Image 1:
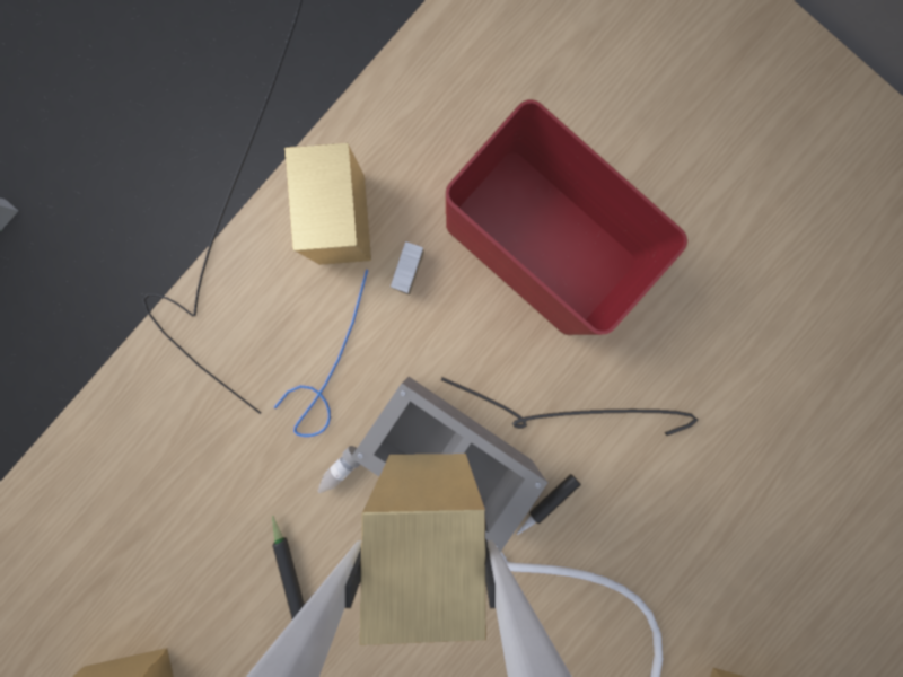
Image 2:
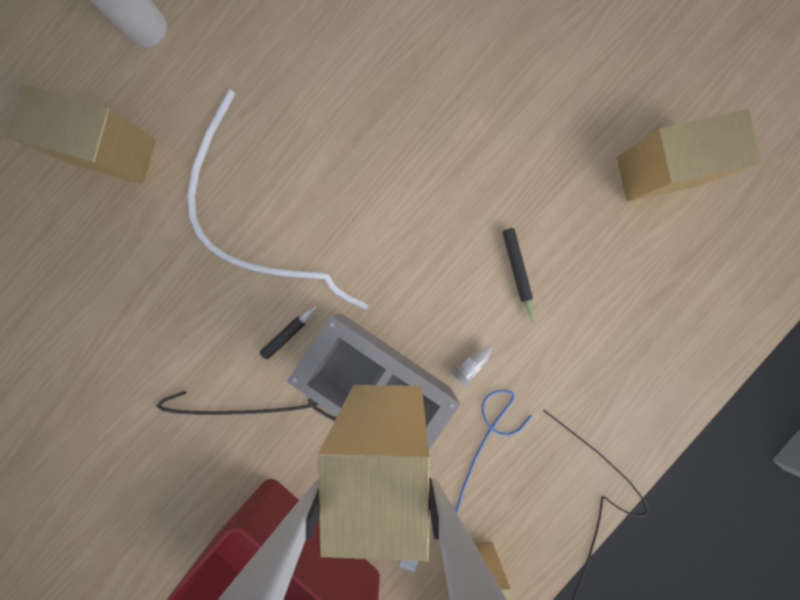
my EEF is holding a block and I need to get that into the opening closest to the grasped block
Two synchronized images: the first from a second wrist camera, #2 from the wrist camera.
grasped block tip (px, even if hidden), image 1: (427, 493)
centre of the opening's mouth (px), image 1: (418, 446)
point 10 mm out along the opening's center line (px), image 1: (417, 450)
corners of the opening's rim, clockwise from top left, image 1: (409, 400), (463, 437), (427, 491), (373, 454)
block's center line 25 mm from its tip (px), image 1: (426, 512)
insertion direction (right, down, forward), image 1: [0.00, 0.00, 1.00]
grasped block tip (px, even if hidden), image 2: (387, 418)
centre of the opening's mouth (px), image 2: (400, 414)
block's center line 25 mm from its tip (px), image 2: (384, 438)
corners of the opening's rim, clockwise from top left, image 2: (392, 373), (440, 406), (408, 454), (360, 421)
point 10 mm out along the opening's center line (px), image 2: (400, 419)
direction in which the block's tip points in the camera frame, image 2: [0.04, -0.08, 1.00]
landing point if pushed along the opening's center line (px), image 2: (389, 396)
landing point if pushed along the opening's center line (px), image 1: (431, 465)
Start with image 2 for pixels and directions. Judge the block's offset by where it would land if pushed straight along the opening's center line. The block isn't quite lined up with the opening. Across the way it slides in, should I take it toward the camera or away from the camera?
away
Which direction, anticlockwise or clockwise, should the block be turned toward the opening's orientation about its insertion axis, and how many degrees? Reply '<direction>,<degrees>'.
clockwise,34
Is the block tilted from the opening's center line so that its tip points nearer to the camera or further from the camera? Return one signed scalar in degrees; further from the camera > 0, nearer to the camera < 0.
-5
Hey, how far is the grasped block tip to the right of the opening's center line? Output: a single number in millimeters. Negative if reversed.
-9.8
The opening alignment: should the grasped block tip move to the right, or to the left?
right
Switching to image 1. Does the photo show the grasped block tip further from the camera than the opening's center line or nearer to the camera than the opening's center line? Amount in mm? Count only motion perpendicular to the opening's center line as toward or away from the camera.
12.5 mm further
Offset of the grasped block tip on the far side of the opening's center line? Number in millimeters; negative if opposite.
12.5
